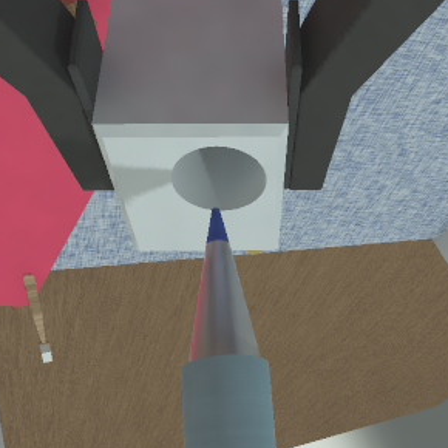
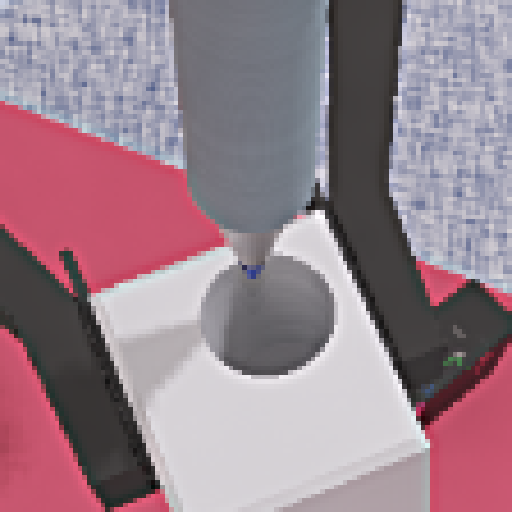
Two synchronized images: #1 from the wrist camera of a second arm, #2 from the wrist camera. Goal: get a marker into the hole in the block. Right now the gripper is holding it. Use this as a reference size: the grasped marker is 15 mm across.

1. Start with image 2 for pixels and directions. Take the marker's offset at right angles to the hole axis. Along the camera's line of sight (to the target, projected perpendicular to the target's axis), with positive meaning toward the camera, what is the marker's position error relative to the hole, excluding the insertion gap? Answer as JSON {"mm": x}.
{"mm": -2}

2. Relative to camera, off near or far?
Far

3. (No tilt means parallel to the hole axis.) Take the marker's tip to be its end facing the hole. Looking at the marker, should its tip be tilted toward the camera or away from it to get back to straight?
toward
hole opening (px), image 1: [219, 181]
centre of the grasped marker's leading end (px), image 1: [215, 209]
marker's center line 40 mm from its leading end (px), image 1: [228, 420]
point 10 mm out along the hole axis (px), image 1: [218, 221]
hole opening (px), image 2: [267, 314]
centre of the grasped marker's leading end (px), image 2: [252, 273]
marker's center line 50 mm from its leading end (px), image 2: [250, 97]
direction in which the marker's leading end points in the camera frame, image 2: [-0.13, 0.32, 0.94]
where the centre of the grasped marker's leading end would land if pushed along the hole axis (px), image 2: [259, 301]
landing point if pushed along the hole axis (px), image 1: [216, 173]
